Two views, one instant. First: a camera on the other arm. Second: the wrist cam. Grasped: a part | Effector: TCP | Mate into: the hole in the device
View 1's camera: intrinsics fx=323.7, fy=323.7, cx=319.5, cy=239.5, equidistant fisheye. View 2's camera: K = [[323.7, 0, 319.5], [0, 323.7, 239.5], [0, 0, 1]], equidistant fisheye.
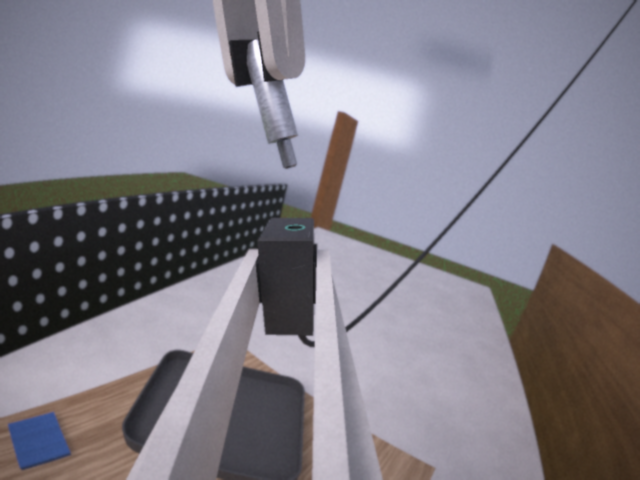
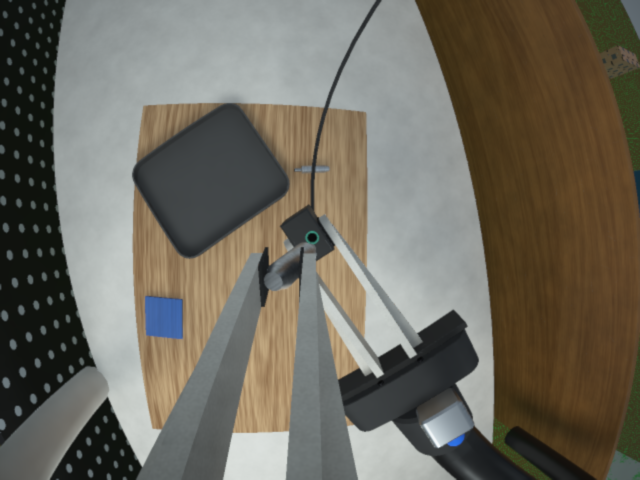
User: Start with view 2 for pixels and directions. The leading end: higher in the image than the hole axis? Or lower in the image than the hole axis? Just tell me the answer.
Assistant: Lower
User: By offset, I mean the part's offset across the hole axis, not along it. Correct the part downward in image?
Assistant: No
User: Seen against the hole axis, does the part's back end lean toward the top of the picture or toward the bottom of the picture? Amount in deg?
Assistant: Down, 4°
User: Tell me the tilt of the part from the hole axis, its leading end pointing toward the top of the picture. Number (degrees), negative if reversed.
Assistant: 4
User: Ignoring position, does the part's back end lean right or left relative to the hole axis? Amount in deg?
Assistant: Left, 15°
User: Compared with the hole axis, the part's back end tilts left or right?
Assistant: Left
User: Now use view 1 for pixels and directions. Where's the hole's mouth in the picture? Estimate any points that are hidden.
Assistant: (295, 227)
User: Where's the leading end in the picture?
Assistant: (290, 167)
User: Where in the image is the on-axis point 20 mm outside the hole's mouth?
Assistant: (294, 176)
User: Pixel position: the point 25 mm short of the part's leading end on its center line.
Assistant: (273, 103)
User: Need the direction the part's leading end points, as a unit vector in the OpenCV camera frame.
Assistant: [0.25, 0.94, 0.21]
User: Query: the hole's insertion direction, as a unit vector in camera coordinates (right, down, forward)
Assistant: [0.00, 0.95, 0.31]
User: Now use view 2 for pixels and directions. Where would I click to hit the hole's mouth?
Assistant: (312, 237)
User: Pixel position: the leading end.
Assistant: (311, 248)
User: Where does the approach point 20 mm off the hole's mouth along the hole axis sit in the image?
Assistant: (311, 243)
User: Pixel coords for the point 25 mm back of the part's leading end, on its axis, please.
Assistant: (295, 262)
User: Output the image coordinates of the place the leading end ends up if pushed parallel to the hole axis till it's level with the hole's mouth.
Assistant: (312, 240)
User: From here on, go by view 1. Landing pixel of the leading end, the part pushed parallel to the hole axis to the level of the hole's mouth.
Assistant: (292, 228)
